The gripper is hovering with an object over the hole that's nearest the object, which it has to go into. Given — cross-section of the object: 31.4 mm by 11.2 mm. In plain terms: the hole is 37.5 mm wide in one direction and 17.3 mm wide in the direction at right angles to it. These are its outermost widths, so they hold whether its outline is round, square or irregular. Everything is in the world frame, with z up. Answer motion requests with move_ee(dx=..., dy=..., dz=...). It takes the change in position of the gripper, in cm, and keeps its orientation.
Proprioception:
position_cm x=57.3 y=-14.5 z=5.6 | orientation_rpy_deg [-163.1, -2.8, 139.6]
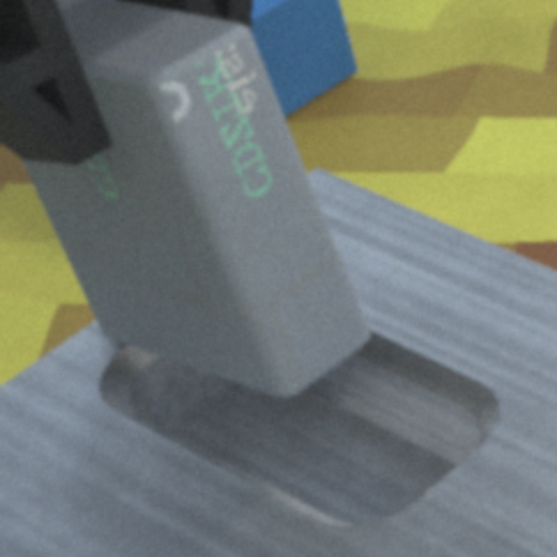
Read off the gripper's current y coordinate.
-14.5
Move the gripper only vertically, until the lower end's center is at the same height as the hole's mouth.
move_ee(dx=0.0, dy=0.0, dz=-0.3)
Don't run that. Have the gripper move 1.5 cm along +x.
move_ee(dx=1.5, dy=0.0, dz=0.0)
